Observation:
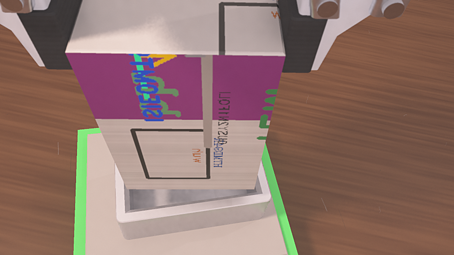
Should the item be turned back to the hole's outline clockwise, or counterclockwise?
counterclockwise

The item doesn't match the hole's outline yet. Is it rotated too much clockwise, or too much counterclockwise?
It's rotated too much clockwise.

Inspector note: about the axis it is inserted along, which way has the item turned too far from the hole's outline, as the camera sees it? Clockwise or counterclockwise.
clockwise

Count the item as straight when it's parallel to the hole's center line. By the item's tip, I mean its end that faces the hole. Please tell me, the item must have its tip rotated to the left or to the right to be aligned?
To the left.
